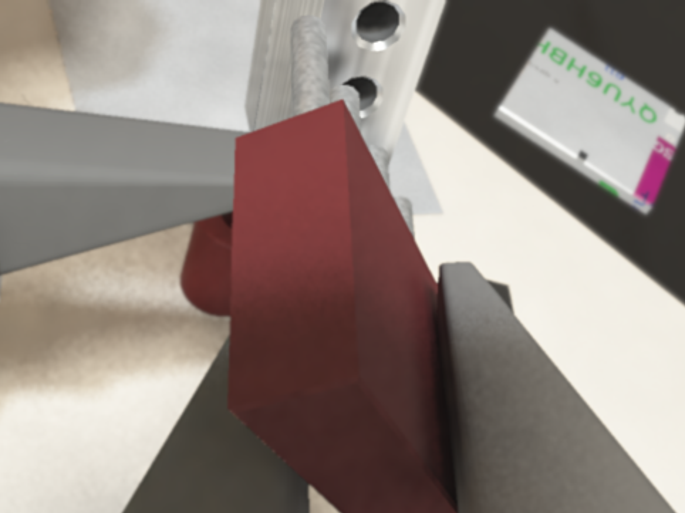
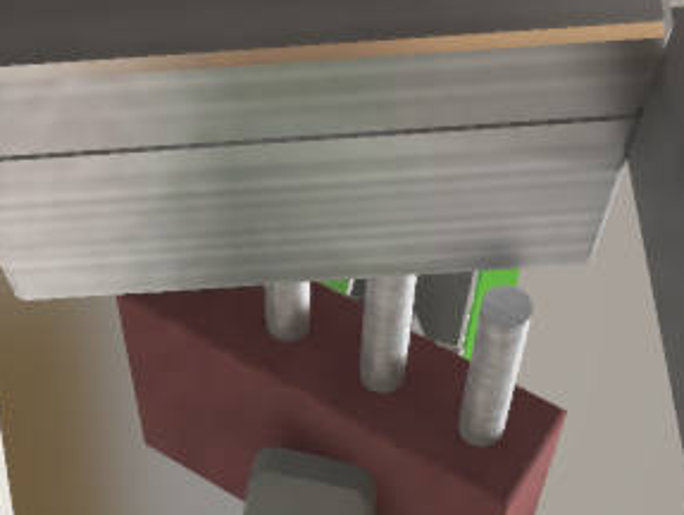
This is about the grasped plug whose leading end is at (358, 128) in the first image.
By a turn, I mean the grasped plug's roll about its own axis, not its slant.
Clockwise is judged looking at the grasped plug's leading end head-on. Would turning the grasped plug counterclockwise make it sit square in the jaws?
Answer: yes
